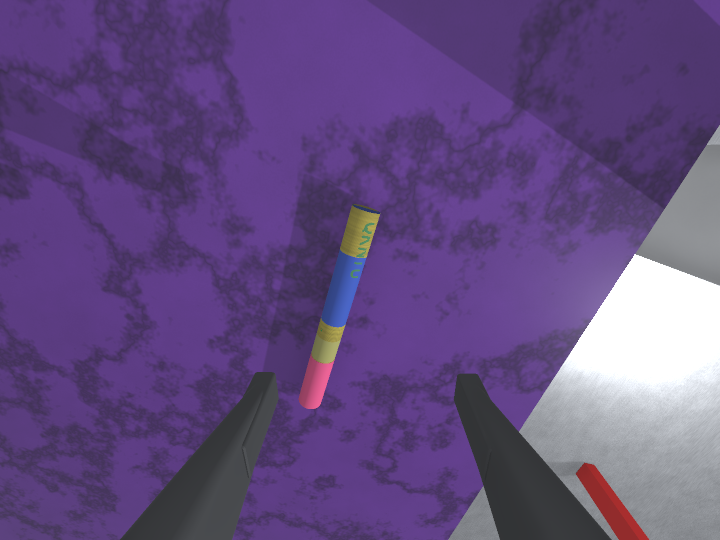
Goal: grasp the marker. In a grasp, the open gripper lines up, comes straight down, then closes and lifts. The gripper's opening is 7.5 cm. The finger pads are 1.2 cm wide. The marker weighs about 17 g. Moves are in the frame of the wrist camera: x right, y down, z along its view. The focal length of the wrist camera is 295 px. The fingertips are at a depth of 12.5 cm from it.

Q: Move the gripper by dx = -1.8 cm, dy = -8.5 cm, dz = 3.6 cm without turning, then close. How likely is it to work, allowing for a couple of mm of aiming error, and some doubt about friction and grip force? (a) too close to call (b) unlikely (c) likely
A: c

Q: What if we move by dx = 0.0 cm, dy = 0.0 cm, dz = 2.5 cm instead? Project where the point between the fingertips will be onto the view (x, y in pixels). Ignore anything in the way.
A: (364, 367)

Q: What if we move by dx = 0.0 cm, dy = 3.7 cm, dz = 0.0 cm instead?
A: (365, 474)

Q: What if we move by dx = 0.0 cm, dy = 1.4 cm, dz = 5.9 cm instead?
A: (363, 371)

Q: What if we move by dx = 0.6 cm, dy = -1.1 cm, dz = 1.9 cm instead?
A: (376, 347)

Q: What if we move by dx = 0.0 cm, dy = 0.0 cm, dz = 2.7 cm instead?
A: (364, 365)
